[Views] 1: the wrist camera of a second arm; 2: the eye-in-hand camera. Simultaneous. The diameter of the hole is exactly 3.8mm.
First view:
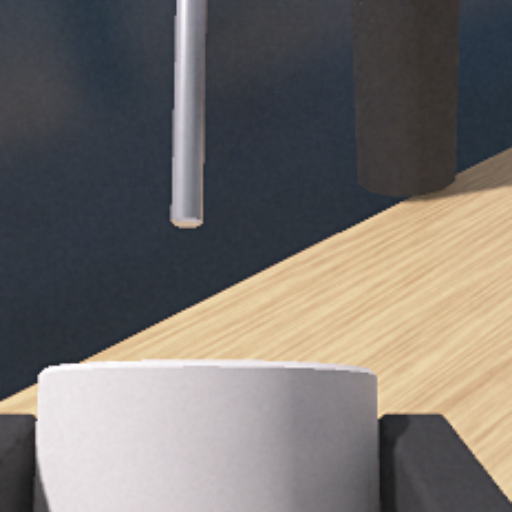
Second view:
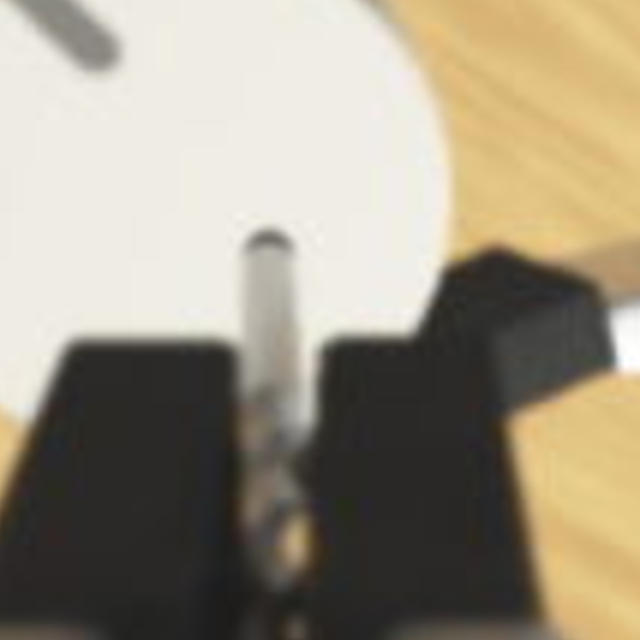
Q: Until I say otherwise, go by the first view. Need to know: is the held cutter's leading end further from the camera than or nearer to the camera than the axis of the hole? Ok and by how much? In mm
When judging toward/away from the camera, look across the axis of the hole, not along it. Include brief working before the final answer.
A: The first view: leading end at [186, 224], hole at [154, 368]
The second view: leading end at [268, 268], hole at [269, 254]
Let g be the gap along the axis, d the offset away from the first view's camera, and s the offset to the right in the first view
s ≈ 3.4 mm
In the first view it looks 16.2 mm out along the axis: 1.0 g - 0.06 d = 16.2
In the second view it looks 0.0 mm across the axis (right is positive): -0.92 d - 0.38 s = 0.0
Solving: g = 16.1 mm, d = -1.4 mm
Answer: 1.4 mm nearer
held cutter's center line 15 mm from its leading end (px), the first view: [189, 97]
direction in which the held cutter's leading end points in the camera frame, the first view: [-0.01, 0.99, -0.16]
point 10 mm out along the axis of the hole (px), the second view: [269, 296]
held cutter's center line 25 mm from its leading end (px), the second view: [270, 401]
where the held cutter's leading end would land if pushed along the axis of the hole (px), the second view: [267, 204]
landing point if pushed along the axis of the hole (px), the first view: [185, 368]

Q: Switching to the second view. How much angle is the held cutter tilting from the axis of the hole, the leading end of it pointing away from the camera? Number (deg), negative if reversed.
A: 1
